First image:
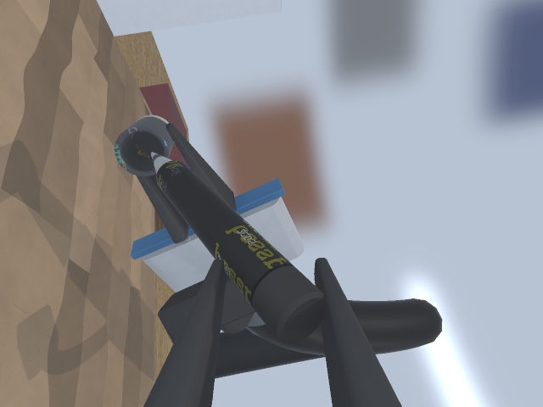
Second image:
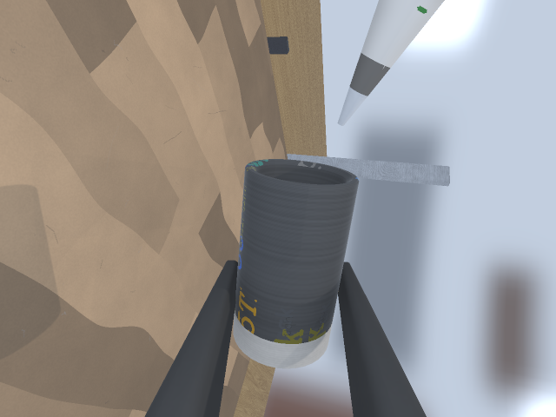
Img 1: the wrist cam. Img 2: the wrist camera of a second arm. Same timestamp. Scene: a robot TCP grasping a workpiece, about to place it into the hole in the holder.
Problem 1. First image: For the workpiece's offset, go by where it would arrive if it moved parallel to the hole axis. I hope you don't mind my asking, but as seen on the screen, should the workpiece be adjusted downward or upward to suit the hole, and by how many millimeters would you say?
Downward, 2.0 mm
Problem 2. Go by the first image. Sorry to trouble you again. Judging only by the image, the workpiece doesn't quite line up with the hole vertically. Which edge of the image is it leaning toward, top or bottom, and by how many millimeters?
Top, 2.0 mm
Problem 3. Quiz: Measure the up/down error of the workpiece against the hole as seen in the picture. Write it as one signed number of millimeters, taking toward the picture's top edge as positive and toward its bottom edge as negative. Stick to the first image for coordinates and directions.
+2.0 mm
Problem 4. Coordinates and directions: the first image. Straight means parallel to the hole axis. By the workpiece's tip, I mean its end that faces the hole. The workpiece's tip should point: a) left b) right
b
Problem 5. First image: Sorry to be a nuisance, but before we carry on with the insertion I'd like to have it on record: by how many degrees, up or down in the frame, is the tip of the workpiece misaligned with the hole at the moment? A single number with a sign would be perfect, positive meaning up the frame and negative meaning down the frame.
+7°
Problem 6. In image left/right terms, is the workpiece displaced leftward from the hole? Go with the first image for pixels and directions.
No
